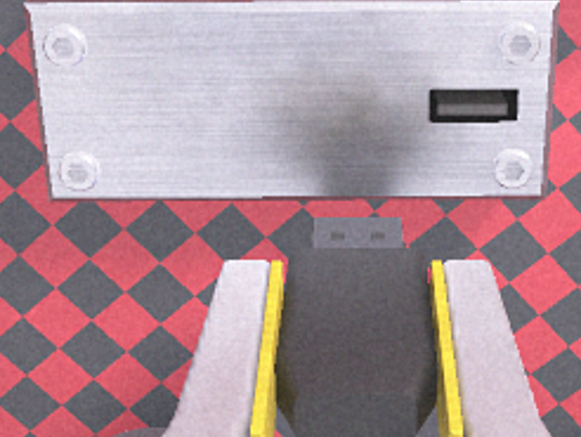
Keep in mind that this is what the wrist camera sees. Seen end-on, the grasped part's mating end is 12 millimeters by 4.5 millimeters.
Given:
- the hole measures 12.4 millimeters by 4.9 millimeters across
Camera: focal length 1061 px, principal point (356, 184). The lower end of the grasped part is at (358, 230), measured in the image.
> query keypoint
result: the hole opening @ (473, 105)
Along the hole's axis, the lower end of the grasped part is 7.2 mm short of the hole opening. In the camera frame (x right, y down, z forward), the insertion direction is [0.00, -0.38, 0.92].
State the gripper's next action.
Tilt the grasped part's tail end 4° toward the viewer, pivoting on its tip. Move the grasped part 18 mm to the right and 13 mm toward the viewer. Then push it straight in.
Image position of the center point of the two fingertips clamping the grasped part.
(356, 293)
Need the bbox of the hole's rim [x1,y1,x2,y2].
[428, 88, 519, 122]
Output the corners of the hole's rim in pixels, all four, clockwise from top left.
(428, 88), (519, 88), (517, 122), (428, 122)
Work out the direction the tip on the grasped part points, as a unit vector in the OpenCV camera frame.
[0.01, -0.44, 0.90]
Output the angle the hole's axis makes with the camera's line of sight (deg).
19
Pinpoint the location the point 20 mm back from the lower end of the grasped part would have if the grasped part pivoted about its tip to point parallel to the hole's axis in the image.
(358, 300)
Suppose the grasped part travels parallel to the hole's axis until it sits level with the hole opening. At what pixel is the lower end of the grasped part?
(357, 209)
